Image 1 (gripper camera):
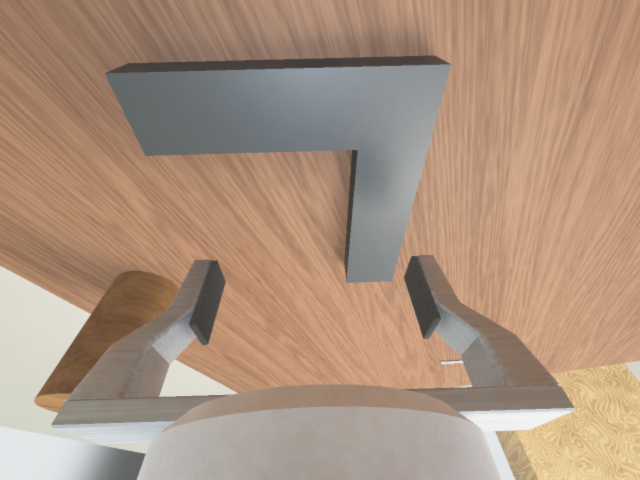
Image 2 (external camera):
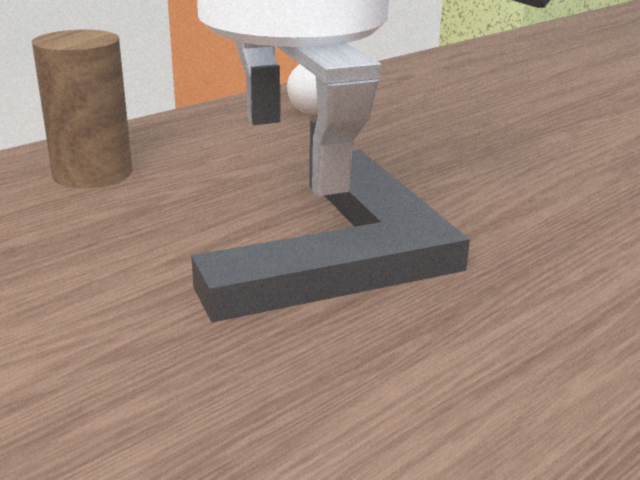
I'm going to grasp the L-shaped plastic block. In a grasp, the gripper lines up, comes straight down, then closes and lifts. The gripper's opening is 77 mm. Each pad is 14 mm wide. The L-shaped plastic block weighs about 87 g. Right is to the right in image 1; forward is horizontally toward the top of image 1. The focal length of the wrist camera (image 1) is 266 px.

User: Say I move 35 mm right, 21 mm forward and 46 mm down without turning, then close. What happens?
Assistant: It's held firmly, and lifts cleanly.
